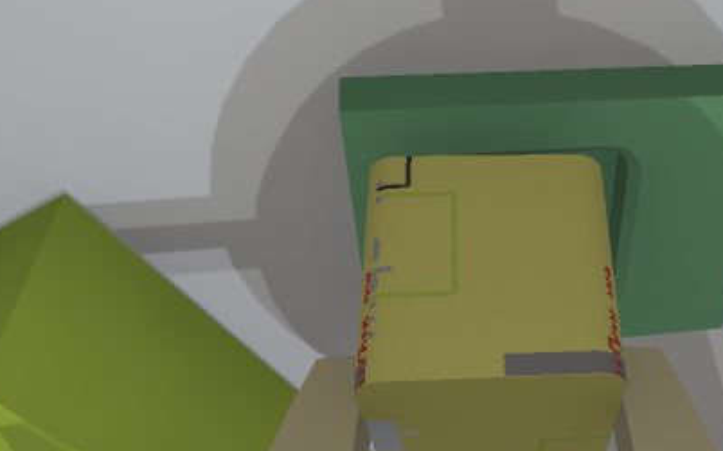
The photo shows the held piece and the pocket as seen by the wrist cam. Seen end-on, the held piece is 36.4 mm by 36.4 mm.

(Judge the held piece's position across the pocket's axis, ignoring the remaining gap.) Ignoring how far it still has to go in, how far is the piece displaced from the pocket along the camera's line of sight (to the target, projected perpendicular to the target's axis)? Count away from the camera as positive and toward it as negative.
-11.7 mm
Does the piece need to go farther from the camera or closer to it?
Farther from the camera, by 11.7 mm.
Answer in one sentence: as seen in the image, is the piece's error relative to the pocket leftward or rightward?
Its error is leftward.
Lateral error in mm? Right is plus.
-6.0 mm
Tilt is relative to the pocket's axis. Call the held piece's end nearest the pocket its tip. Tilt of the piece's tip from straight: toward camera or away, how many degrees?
Toward, 15°
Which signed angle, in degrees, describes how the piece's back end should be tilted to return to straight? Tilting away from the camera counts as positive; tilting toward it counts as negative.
-15°
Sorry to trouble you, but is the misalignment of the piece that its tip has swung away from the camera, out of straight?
No
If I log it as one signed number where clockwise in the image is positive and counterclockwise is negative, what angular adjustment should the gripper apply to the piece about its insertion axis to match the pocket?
2°
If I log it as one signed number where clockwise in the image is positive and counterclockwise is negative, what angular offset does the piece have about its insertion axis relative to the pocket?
-2°
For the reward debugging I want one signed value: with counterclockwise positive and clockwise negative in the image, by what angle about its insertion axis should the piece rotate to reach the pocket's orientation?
-2°
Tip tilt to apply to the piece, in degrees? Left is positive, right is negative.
+8°
